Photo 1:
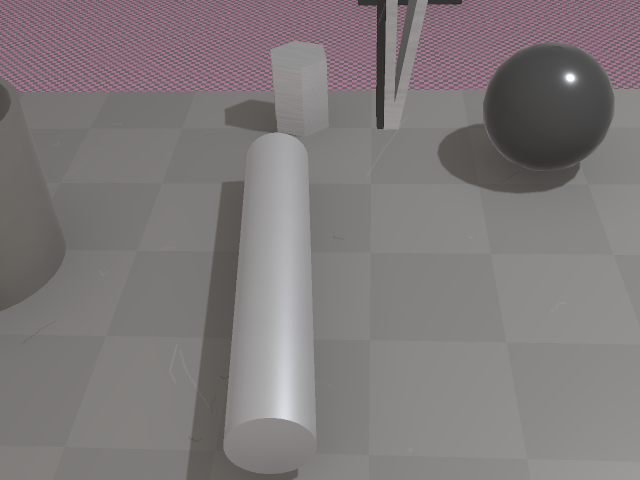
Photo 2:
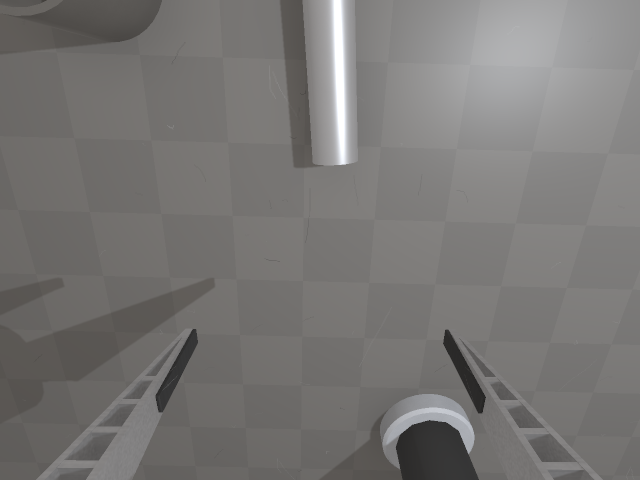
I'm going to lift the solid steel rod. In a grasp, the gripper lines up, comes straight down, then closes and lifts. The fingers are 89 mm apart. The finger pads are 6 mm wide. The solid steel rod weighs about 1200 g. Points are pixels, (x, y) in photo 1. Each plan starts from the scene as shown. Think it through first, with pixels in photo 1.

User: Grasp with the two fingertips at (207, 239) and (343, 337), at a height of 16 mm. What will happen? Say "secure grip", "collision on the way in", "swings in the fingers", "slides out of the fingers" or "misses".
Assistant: Way in: clear.
The fingers overlap it by 16 mm from their tips.
They meet a corner or a slope.
That's too steep for friction to hold.
Answer: slides out of the fingers

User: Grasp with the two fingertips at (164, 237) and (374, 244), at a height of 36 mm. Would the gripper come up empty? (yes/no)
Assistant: Way in: clear.
Between the pads: nothing. They close 3 mm short of it.
Answer: yes
